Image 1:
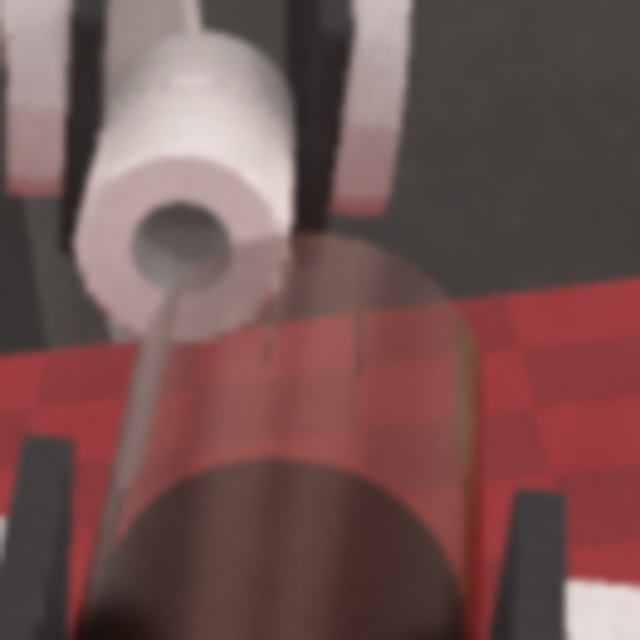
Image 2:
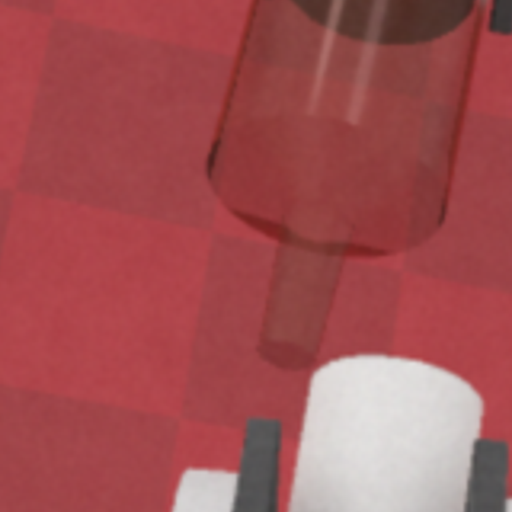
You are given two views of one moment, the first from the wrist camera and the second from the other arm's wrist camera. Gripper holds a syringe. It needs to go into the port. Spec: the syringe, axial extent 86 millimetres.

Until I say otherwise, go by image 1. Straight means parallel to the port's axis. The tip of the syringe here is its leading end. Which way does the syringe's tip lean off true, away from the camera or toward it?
Toward
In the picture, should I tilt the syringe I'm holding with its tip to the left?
Yes
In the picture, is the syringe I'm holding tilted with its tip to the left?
No
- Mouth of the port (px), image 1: (181, 249)
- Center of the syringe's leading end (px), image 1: (323, 265)
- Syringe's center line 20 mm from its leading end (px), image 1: (302, 438)
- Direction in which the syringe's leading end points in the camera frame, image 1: [0.08, -0.47, 0.88]
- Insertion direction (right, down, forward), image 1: [0.04, -0.38, 0.92]
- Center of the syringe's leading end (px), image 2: (286, 355)
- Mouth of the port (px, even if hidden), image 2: (397, 390)
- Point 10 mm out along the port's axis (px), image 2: (417, 267)
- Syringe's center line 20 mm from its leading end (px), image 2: (338, 136)
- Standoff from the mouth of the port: 1.3 mm
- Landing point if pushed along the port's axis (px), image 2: (283, 371)
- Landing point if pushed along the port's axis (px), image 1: (324, 257)
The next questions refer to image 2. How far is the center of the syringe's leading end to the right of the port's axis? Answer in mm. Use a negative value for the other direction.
-8.4
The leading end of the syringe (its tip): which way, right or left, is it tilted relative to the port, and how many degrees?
Left, 2.2°
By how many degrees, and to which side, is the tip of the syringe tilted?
2.2° to the left
